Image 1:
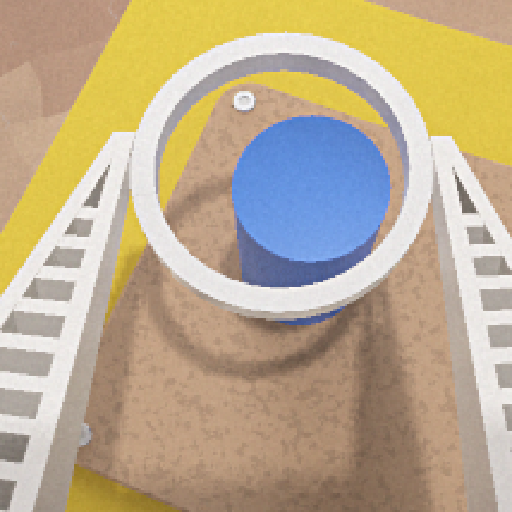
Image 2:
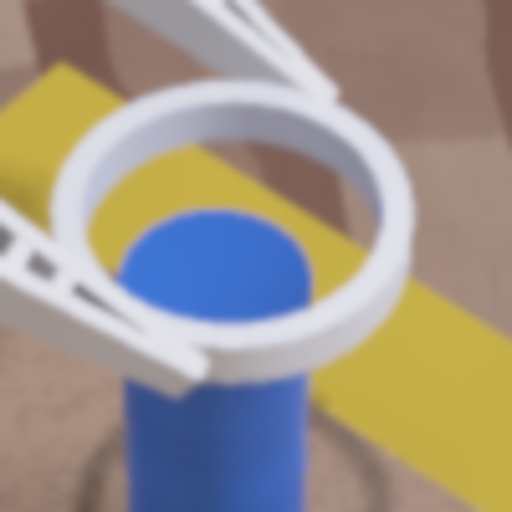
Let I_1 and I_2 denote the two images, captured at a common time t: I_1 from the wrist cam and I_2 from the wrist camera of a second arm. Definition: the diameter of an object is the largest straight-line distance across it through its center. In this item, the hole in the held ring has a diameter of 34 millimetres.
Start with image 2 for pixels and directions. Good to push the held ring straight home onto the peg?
Yes. It's lined up and straight, so push it straight on.

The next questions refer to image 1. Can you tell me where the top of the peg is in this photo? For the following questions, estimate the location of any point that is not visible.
(311, 186)

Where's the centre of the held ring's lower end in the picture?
(281, 180)

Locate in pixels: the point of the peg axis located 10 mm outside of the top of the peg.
(314, 164)

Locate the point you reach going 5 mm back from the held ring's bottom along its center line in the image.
(281, 169)

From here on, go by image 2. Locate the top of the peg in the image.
(215, 281)

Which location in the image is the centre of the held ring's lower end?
(231, 247)

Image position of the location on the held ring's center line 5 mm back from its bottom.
(231, 217)

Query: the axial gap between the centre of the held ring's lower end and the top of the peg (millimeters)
1.4 mm

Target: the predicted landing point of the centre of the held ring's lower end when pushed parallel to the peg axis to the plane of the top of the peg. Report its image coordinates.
(231, 256)

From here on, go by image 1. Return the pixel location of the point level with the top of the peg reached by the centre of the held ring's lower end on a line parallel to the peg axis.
(281, 183)
